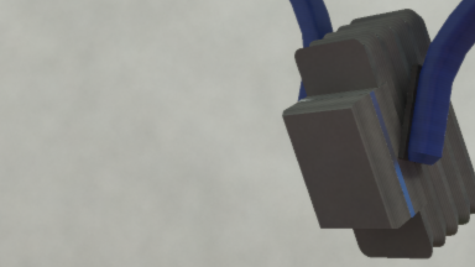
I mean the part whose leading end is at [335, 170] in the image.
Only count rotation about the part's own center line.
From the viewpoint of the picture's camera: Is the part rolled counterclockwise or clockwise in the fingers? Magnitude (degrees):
counterclockwise, 12 deg
